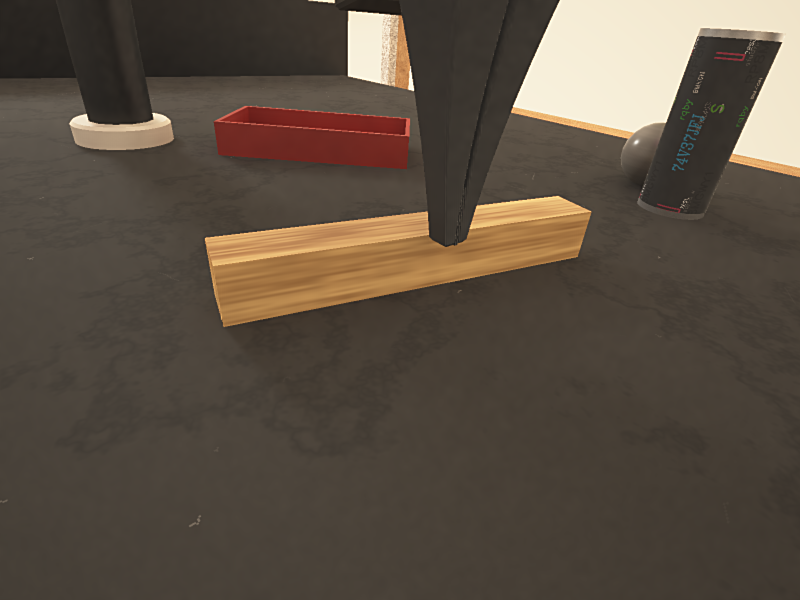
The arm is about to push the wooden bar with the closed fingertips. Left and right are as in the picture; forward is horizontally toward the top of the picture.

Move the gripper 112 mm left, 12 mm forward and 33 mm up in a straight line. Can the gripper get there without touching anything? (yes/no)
yes
